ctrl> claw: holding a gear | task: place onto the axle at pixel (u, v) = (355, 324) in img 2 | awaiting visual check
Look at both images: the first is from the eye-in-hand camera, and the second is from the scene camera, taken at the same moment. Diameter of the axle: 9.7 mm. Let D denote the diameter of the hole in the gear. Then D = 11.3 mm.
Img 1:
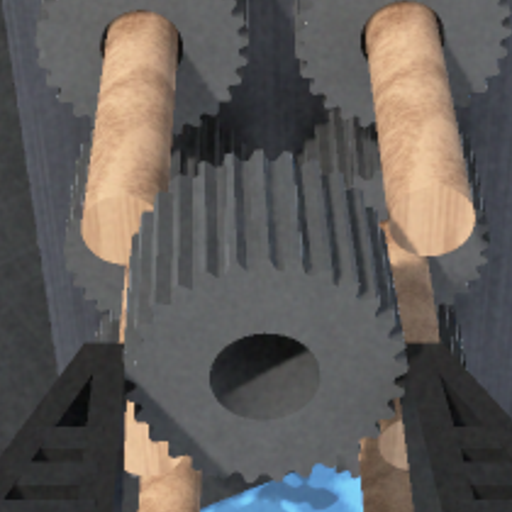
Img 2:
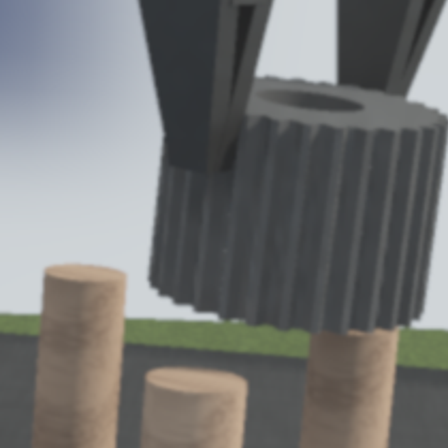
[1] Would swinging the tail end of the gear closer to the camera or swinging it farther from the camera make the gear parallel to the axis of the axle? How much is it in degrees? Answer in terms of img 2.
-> 3° farther

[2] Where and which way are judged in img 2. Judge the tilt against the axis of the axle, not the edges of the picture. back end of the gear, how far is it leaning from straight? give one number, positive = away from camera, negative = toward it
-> -3°

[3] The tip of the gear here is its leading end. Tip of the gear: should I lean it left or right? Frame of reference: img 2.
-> Right.

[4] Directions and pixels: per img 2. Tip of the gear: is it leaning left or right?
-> Left.

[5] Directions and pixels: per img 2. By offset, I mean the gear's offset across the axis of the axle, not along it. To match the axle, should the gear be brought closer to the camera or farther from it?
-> Farther

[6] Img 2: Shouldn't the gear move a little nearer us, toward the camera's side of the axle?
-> No
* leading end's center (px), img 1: (258, 262)
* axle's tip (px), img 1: (123, 230)
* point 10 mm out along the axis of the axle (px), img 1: (118, 284)
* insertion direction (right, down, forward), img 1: [0.02, -0.67, 0.74]
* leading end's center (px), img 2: (286, 295)
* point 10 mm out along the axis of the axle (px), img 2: (363, 235)
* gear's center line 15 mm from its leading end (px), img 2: (303, 153)
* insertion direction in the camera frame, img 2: [-0.10, 0.97, 0.20]
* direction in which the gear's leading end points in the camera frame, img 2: [-0.13, 0.96, 0.25]
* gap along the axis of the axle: 5.3 mm
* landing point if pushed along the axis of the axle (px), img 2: (281, 345)
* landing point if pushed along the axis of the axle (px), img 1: (257, 234)
